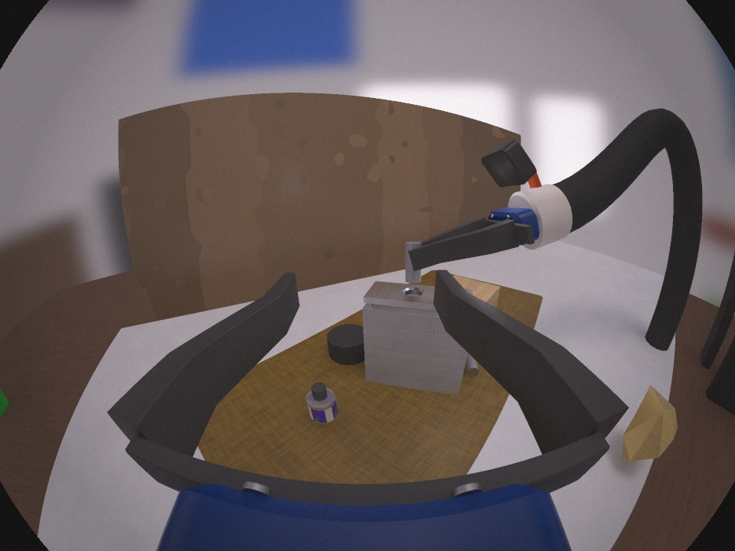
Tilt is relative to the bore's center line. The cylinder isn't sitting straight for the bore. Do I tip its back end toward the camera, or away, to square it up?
Toward
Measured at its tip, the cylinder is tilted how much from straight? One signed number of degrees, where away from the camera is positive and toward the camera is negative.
-6°
